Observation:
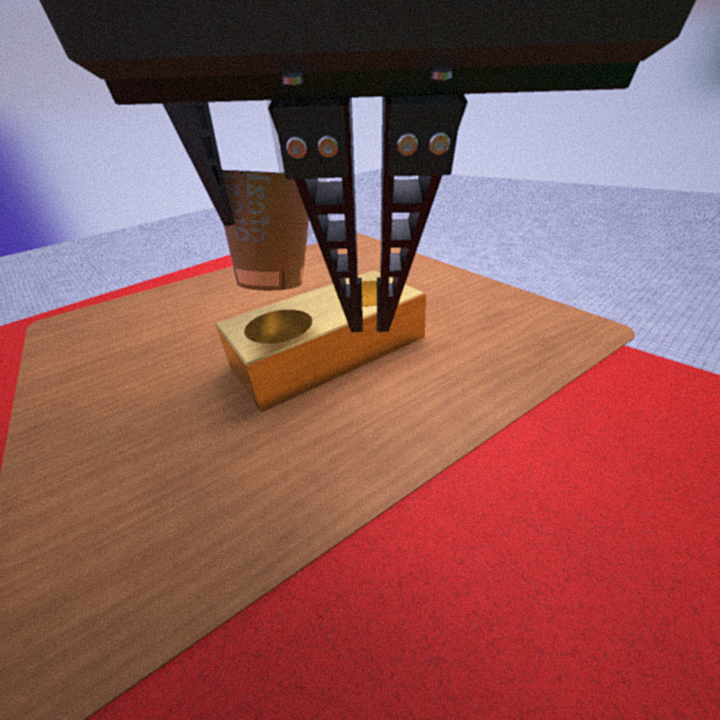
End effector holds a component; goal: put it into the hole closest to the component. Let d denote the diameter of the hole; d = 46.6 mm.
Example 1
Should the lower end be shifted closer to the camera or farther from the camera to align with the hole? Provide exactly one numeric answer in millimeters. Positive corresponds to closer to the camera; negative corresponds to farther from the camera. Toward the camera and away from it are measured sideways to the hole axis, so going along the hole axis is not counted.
18.7
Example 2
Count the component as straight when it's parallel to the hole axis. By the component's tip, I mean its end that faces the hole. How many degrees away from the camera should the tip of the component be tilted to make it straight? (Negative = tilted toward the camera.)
8°
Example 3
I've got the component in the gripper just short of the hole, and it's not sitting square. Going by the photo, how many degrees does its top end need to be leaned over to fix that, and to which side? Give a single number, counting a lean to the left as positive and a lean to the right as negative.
10°
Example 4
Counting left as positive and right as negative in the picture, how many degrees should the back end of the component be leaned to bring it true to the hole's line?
10°
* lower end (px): [270, 282]
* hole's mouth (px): [278, 325]
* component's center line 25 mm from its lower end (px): [268, 245]
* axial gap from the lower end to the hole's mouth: 23.3 mm
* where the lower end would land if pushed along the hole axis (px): [277, 313]
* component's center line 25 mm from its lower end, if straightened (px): [261, 246]
